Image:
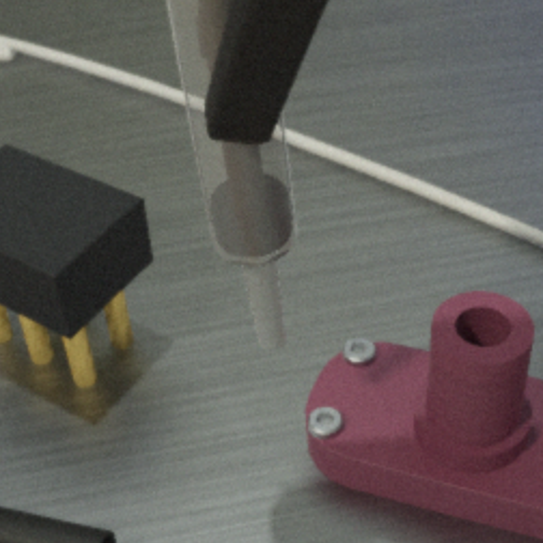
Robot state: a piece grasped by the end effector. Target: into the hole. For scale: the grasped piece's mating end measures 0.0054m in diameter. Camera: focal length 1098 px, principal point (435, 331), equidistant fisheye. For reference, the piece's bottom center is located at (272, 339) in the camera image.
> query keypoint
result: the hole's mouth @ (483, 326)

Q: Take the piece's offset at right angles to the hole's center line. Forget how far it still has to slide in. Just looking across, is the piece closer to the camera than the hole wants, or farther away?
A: closer
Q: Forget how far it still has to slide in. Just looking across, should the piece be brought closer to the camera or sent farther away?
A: farther away
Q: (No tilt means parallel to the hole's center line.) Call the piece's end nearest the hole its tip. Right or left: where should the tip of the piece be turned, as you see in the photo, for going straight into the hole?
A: left
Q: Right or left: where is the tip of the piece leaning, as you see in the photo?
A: right
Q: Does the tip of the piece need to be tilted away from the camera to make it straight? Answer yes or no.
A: no
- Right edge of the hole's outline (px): (511, 327)
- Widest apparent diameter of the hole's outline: 57 px
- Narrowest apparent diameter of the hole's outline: 40 px
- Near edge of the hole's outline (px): (484, 346)
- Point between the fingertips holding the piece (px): (227, 88)
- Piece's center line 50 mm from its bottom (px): (230, 81)
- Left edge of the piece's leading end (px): (259, 339)
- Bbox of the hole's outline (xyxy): [455, 306, 511, 346]
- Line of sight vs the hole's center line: 45°
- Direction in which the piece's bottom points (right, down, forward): [0.00, 0.65, 0.76]
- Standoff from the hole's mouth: 1.7 mm
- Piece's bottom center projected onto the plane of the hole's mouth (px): (273, 347)
